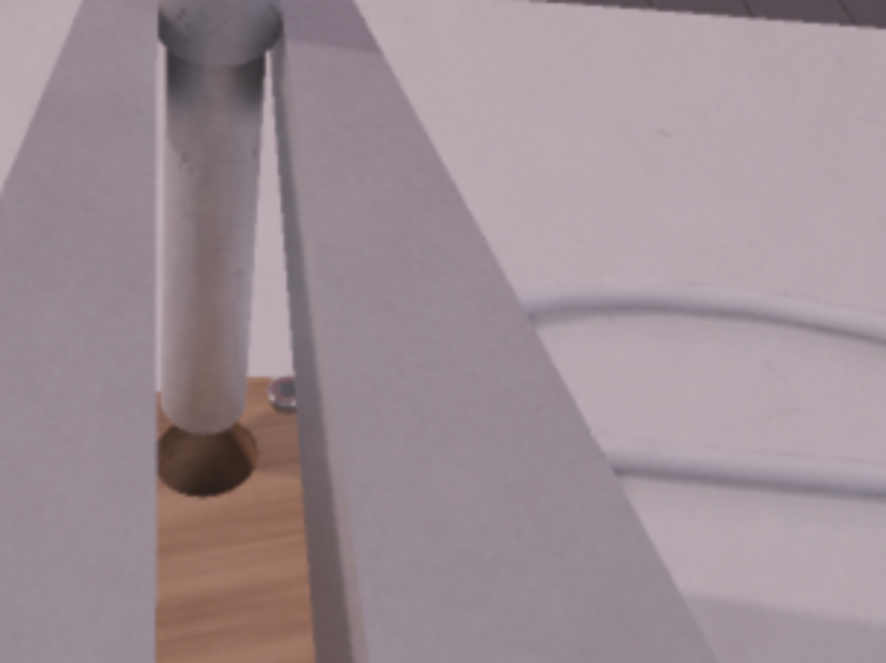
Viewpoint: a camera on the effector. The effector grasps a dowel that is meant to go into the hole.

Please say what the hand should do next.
Tilt the dowel's rear end 5 degrees left and 6 degrees away from the camera, pivoting on its lower end. Move the dowel 3.6 mm toward the camera. Then slide it straight in.
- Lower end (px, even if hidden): [202, 404]
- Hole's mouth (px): [205, 454]
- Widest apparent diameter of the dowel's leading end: 67 px
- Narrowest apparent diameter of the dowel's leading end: 54 px
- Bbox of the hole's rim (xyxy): [152, 414, 258, 497]
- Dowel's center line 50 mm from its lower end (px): [214, 90]
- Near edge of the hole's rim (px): [209, 497]
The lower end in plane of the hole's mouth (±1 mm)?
No
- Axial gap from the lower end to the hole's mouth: 4.6 mm
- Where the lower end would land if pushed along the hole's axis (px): [205, 432]
